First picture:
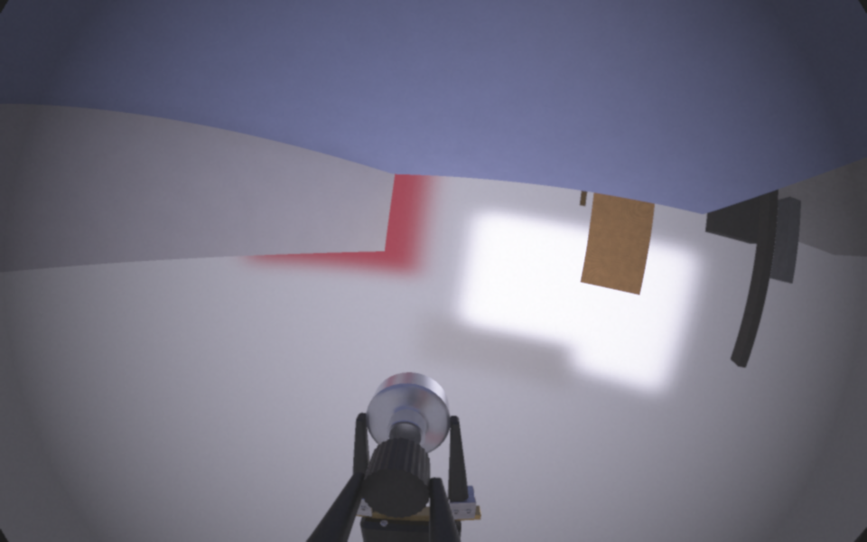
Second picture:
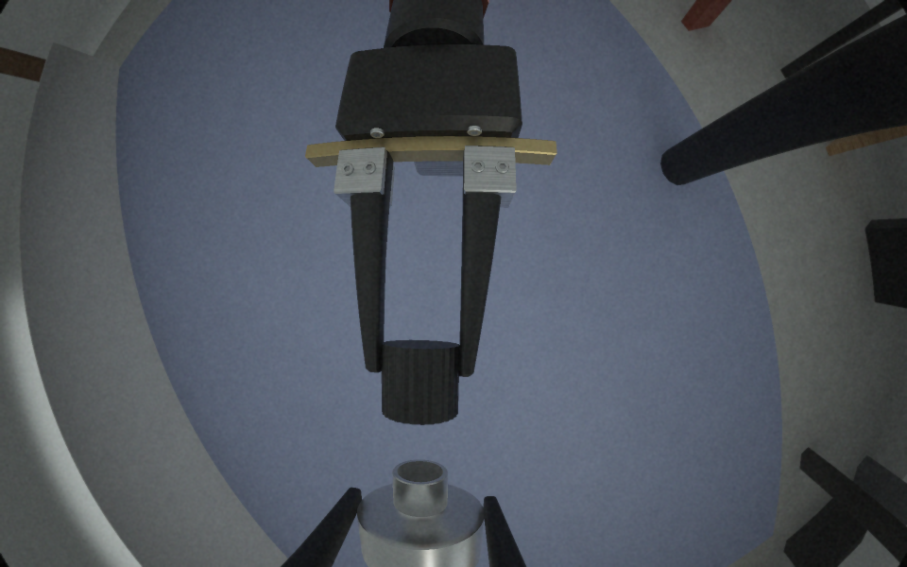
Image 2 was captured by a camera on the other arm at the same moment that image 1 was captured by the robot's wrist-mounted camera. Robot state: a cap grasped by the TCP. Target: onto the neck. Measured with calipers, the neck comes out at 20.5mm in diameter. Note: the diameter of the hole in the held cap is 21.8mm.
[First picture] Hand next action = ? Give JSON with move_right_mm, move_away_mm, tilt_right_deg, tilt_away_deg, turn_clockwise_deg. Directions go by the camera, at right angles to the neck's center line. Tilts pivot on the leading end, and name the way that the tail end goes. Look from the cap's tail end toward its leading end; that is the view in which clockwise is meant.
{"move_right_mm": 0.0, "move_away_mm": 0.0, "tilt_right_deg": 0, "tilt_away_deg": 0, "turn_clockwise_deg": 0}
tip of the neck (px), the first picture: (405, 437)
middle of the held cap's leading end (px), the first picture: (400, 462)
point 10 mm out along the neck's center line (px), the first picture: (403, 447)
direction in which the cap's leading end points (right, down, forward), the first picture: [0.00, 0.02, 1.00]
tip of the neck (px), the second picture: (420, 471)
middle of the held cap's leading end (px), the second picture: (419, 412)
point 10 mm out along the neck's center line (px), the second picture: (419, 447)
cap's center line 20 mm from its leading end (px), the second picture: (420, 356)
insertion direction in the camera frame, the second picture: [-0.02, 1.00, -0.07]
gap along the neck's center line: 23.9 mm
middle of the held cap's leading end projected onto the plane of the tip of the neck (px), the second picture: (420, 471)
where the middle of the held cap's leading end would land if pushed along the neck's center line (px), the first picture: (405, 437)
